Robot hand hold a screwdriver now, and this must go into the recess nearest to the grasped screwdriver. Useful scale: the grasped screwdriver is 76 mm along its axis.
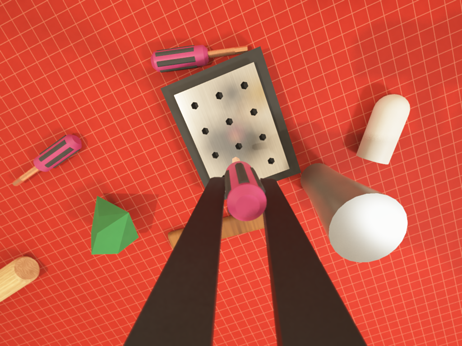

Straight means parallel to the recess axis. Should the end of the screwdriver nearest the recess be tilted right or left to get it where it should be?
right
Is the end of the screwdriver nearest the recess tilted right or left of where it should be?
left
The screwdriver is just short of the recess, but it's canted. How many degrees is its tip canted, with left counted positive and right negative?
+2°
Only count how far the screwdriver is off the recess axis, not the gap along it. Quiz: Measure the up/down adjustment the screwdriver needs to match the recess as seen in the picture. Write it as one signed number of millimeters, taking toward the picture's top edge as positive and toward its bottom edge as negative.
+2.2 mm
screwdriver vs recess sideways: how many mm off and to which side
2.8 mm, left
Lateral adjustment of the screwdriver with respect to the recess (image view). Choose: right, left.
Right
